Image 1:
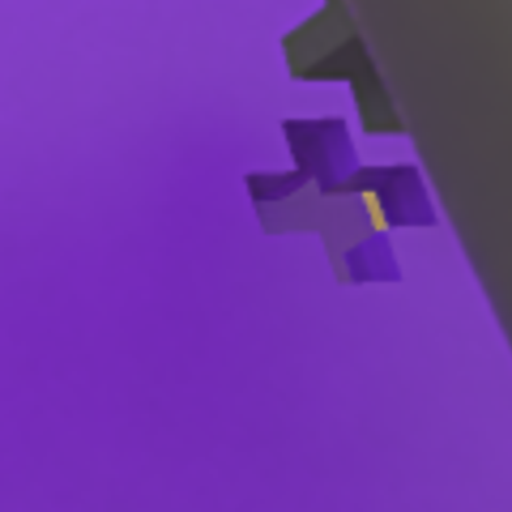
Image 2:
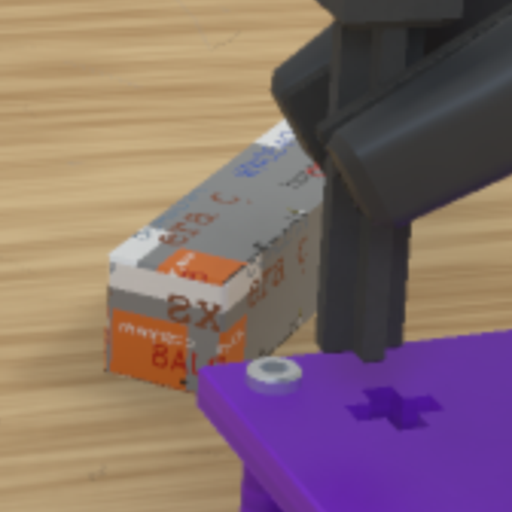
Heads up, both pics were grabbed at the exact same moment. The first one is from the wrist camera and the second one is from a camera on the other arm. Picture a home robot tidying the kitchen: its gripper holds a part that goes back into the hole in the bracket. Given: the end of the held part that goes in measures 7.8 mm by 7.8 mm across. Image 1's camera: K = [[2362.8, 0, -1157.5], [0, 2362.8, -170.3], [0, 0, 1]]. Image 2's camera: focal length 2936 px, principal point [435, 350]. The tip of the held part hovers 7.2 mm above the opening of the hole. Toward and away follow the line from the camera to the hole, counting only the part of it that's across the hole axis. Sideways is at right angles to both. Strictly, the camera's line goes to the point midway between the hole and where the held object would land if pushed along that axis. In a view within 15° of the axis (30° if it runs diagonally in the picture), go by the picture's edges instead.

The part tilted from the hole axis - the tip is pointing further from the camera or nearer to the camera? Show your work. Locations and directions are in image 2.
If it were straight, the part would be seen about 65° from end-on
It's seen about 67° from end-on
Its tail end leans 67 - 65 = 2° further from the camera, so its tip points nearer to the camera
So: nearer

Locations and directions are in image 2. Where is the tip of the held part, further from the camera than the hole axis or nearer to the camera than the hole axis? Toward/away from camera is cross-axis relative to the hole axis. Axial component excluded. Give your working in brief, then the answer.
Image 2: tip at [358, 348], hole at [394, 408]
Image 1: tip at [360, 63], hole at [340, 199]
Let g be the gap along the axis, d the offset away from image 2's camera, and s the offset to the right in image 2
s ≈ -3.8 mm
In image 2 it looks 5.2 mm out along the axis: 0.9 g + 0.44 d = 5.2
In image 1 it looks -4.6 mm across the axis (down is positive): 0.8 d + 0.6 s = -4.6
Solving: g = 7.2 mm, d = -2.9 mm
So: nearer

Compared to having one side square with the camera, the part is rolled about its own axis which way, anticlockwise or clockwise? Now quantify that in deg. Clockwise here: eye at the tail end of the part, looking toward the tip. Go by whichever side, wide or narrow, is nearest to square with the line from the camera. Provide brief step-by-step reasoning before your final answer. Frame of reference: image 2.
Across its tip, its midline runs from [322, 351] to [394, 345]
Square to the camera, that would run from [320, 345] to [396, 350]
So it's rolled about 21° anticlockwise
So: 21 degrees anticlockwise

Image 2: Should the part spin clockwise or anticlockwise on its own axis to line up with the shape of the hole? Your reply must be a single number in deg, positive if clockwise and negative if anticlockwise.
-4
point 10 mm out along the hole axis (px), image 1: [444, 129]
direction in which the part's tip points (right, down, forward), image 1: [0.01, 0.47, 0.88]
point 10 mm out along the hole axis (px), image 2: [402, 310]
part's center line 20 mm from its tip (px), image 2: [372, 141]
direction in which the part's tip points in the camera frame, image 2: [-0.07, 0.92, 0.38]
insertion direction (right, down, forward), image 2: [-0.08, 0.90, 0.42]
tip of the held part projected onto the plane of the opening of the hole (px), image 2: [353, 418]
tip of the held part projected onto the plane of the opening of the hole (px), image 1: [291, 116]
